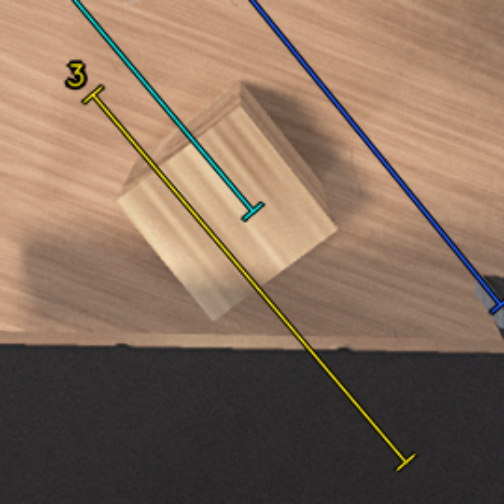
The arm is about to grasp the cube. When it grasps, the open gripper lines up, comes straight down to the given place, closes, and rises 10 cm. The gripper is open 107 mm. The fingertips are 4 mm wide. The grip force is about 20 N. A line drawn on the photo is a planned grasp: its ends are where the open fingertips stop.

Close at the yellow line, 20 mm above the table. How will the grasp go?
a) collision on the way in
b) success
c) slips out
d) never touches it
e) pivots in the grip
b
